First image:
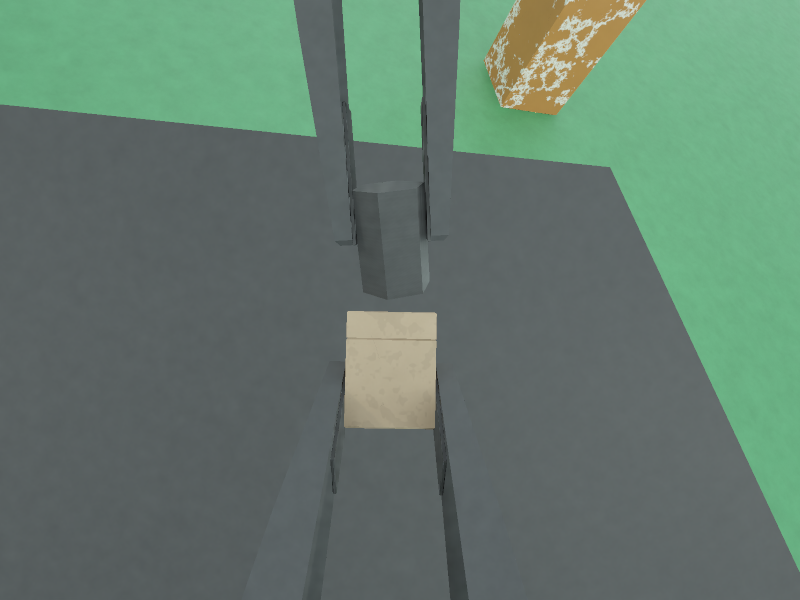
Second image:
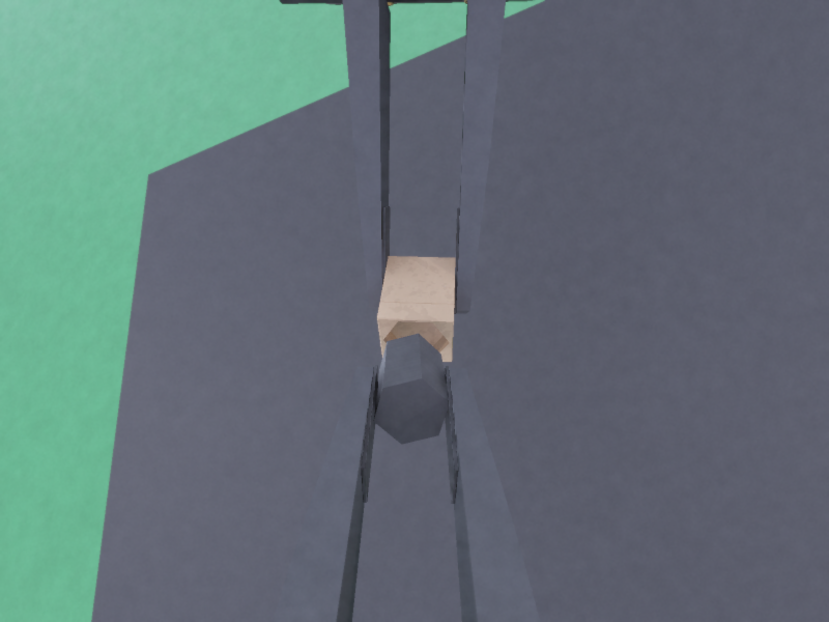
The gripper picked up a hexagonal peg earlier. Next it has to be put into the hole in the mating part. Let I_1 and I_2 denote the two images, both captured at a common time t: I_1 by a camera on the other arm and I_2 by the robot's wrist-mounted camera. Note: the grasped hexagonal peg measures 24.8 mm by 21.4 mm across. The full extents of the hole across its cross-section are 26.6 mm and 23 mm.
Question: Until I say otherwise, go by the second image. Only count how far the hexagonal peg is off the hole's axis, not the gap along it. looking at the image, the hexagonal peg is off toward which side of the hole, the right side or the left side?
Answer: the left side

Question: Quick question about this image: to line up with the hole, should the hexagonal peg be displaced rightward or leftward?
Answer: It should be displaced rightward.

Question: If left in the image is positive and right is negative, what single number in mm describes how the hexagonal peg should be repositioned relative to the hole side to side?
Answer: -1.5 mm

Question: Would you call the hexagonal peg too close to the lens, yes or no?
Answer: No

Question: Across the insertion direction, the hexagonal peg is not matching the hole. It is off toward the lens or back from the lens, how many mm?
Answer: Back from the lens, 1.0 mm.

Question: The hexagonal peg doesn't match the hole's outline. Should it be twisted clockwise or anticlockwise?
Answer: clockwise

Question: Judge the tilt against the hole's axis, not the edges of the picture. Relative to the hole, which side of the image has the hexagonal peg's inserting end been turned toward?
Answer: Left

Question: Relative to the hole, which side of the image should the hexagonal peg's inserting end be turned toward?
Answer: Right

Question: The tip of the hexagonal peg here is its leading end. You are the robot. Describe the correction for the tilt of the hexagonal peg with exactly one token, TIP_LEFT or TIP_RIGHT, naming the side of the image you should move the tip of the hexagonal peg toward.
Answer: TIP_RIGHT

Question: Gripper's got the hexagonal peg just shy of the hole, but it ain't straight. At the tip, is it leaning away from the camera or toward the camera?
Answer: Away

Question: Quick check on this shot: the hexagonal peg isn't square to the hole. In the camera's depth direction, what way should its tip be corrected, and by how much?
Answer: Toward the camera, 27°

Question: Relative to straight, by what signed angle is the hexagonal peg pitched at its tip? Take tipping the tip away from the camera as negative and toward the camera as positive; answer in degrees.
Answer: -27°
